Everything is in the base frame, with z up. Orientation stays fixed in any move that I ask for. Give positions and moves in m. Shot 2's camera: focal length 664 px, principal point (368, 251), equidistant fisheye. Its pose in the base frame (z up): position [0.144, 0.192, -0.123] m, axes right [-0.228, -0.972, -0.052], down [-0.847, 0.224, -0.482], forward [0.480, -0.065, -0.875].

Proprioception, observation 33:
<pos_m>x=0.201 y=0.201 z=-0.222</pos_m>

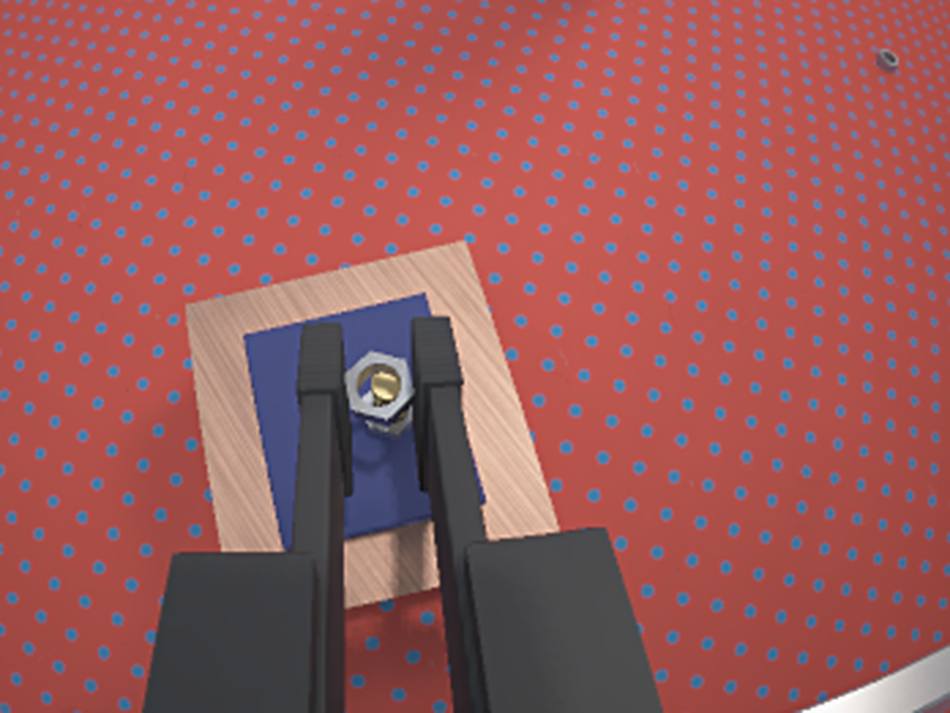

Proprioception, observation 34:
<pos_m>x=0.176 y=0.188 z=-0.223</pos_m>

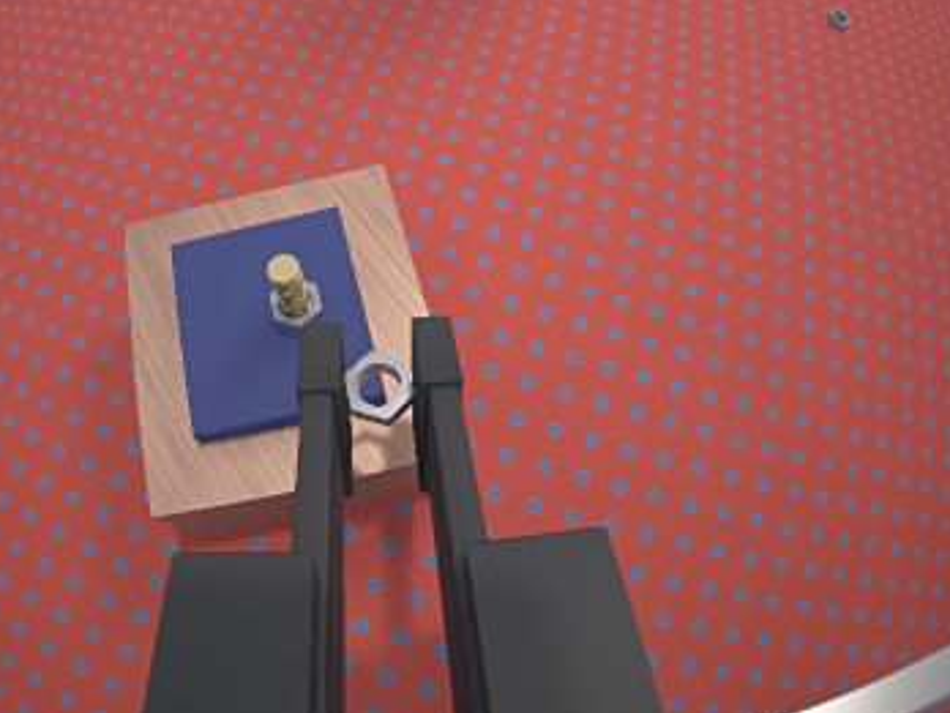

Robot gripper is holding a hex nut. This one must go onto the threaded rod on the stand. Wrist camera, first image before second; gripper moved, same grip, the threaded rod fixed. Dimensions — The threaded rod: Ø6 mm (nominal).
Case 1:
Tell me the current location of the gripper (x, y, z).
x=0.176 y=0.188 z=-0.223

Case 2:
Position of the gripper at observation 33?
x=0.201 y=0.201 z=-0.222
